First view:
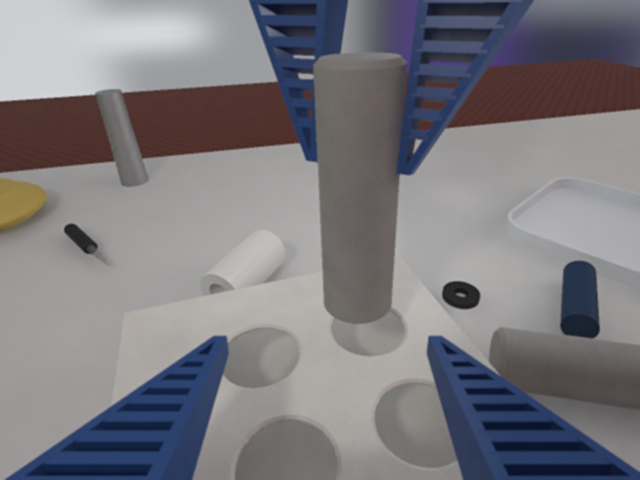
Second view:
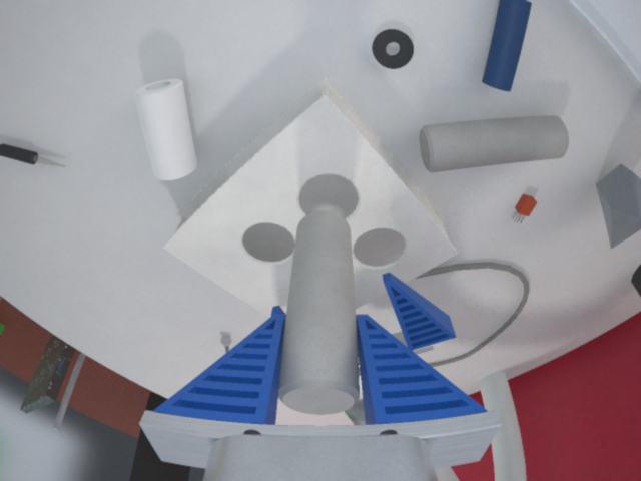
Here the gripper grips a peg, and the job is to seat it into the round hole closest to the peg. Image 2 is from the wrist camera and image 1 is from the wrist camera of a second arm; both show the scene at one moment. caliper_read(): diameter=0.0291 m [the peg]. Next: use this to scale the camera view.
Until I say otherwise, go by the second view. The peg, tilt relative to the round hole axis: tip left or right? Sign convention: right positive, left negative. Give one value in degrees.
+1
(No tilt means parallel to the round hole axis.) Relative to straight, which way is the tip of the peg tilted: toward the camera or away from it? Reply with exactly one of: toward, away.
away
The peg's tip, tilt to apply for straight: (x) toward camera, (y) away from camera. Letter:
x
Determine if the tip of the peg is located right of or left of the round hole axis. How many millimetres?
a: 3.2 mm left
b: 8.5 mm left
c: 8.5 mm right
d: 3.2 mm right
a
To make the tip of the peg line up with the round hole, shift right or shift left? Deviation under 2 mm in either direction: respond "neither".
Right
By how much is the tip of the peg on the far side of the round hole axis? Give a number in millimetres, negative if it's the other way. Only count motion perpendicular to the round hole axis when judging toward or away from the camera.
+6.8
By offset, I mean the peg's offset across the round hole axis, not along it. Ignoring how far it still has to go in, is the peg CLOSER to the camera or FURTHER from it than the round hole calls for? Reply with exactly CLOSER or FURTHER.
FURTHER
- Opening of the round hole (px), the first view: (367, 326)
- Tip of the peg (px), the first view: (357, 304)
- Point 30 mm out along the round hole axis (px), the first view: (370, 274)
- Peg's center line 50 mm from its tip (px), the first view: (358, 197)
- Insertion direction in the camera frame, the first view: [0.02, 0.84, 0.54]
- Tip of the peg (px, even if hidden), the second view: (323, 230)
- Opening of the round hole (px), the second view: (328, 201)
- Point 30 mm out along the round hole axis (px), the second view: (329, 235)
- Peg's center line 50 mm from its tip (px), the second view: (321, 301)
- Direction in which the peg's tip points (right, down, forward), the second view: [0.03, -0.64, 0.77]
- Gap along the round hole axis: 17.9 mm
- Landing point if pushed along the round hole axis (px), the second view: (323, 210)
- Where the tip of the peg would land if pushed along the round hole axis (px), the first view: (356, 334)
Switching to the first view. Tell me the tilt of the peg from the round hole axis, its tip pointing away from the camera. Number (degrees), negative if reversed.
-3
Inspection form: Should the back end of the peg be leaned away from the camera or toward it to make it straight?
The back end should be leaned 3° toward the camera.
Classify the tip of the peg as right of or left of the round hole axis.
Left
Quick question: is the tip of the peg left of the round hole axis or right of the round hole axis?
Left
